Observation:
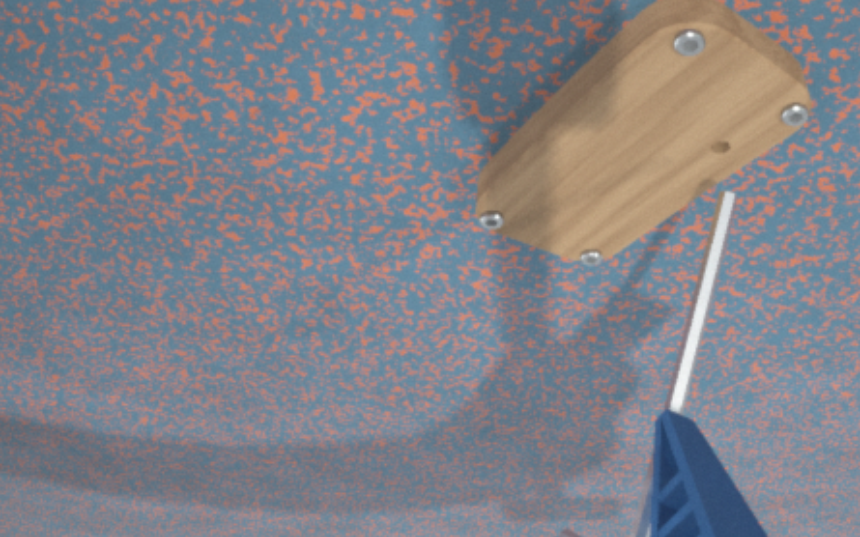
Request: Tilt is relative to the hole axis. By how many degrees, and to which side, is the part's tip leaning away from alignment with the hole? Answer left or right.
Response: 21 degrees, right

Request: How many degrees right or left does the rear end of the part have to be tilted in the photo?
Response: 21° right.

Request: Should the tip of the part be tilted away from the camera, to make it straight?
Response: Yes
